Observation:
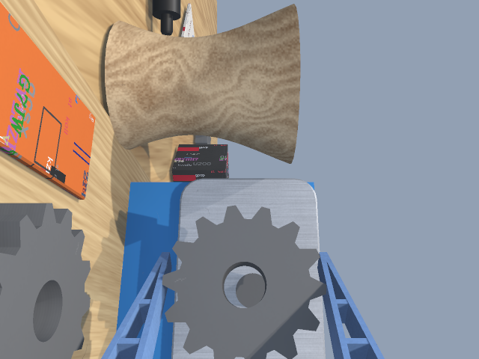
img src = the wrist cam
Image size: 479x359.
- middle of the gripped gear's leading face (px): [244, 286]
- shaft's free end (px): [252, 290]
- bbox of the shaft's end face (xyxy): [235, 273, 269, 308]
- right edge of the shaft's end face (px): [269, 290]
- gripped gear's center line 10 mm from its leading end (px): [244, 285]
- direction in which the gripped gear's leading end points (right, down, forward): [0.00, 0.31, 0.95]

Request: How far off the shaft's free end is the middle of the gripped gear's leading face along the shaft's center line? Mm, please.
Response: Hard to tell when looking along the axis: probably 13 to 31 mm. A side view would settle it.
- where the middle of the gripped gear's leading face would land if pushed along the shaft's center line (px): [245, 290]

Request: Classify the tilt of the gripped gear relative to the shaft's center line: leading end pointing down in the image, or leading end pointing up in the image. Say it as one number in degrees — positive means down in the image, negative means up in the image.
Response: 0

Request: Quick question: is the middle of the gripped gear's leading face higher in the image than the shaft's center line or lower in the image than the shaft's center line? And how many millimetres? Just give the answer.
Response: 0 mm
